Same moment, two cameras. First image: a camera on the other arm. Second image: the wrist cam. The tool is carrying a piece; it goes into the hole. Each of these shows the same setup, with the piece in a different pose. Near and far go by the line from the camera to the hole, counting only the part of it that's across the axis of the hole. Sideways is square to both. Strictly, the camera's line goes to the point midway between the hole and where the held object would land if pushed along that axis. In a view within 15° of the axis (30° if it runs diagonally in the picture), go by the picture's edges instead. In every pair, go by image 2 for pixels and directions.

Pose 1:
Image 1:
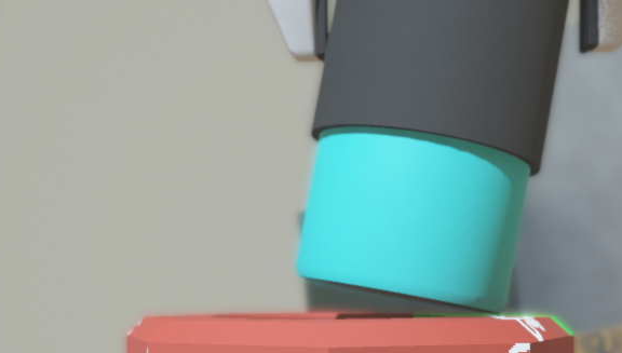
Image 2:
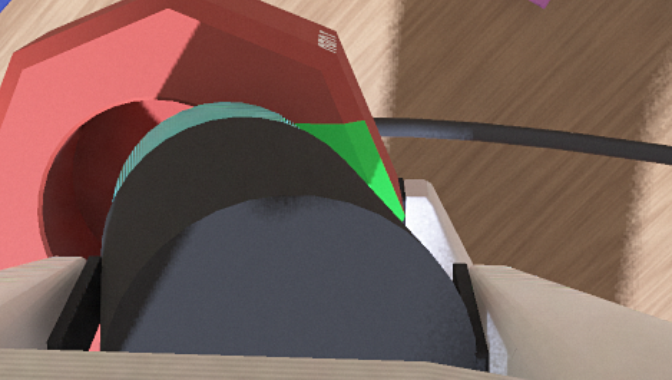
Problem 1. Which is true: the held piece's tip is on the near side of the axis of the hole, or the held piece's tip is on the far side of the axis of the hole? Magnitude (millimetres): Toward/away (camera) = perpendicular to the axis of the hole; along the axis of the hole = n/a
5.0 mm to the near side
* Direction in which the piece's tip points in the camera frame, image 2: [-0.05, -0.10, 0.99]

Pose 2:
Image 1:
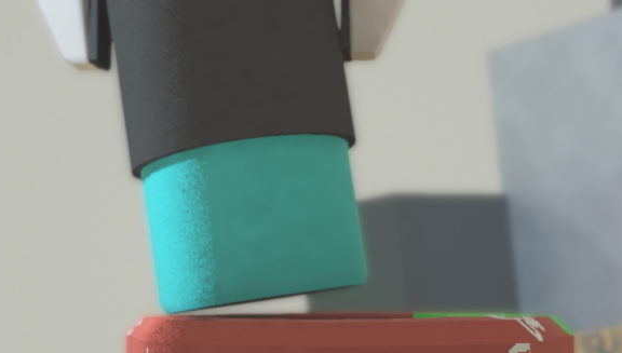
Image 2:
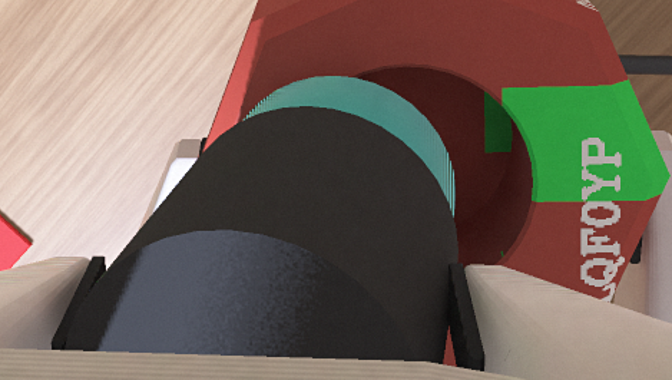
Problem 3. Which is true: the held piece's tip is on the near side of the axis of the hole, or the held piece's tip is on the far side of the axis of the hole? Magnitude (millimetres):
1.5 mm to the near side
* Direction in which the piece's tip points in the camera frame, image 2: [0.28, -0.21, 0.94]
